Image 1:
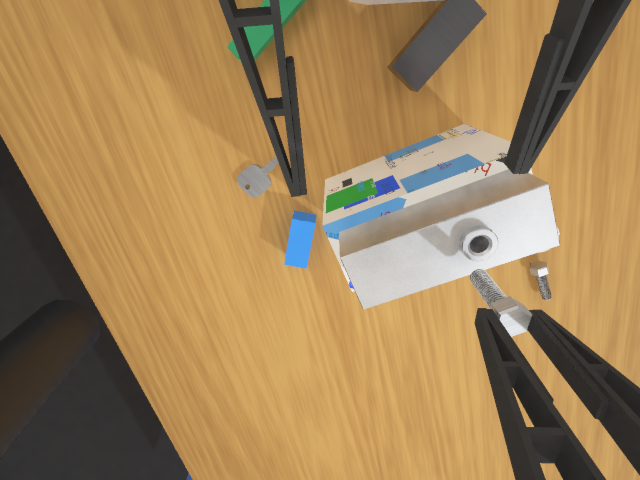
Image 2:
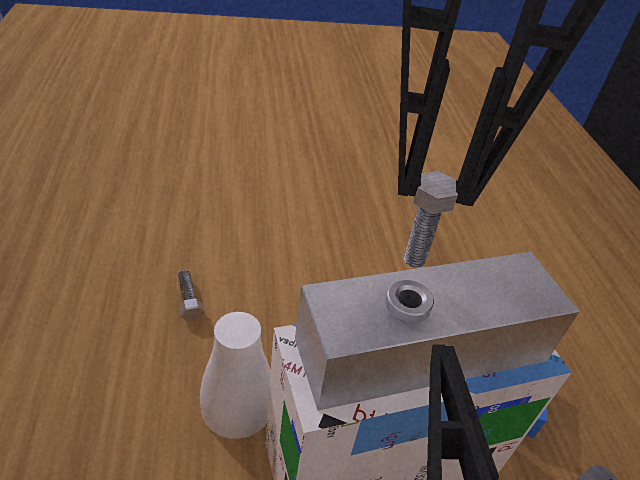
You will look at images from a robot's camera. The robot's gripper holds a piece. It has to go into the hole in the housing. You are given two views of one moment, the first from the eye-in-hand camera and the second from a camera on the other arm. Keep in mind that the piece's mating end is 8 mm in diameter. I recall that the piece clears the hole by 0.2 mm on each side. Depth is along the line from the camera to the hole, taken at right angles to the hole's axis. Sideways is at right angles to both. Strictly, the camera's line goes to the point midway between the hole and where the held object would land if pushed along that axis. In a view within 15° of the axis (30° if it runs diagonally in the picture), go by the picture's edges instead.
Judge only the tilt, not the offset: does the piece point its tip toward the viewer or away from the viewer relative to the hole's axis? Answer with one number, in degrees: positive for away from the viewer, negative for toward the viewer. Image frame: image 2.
1
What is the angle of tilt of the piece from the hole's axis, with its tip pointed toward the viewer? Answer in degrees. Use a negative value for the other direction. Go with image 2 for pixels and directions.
-1
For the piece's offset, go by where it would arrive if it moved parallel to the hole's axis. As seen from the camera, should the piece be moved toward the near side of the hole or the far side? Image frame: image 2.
near
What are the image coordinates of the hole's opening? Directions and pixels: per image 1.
(480, 245)
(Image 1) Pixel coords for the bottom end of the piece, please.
(478, 276)
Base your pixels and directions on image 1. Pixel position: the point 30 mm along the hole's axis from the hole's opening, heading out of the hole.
(509, 280)
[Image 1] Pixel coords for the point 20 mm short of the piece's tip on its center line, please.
(496, 300)
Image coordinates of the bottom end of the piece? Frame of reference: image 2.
(414, 260)
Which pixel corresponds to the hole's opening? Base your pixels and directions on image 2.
(410, 296)
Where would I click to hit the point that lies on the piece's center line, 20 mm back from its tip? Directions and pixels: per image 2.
(427, 218)
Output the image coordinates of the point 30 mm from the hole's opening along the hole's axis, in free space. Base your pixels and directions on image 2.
(432, 231)
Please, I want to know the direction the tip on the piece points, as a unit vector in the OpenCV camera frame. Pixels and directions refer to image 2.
[-0.09, 0.72, 0.68]
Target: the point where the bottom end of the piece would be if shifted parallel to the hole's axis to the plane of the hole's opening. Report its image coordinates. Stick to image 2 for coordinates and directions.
(411, 270)
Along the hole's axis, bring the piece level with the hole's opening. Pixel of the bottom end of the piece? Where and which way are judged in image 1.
(474, 271)
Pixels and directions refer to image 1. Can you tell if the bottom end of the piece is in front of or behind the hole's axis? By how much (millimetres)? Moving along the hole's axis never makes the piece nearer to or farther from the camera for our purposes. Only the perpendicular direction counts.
Behind, 9.5 mm
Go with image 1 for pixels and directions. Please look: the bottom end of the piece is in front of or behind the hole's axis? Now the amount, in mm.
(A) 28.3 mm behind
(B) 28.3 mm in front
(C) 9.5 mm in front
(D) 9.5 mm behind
D
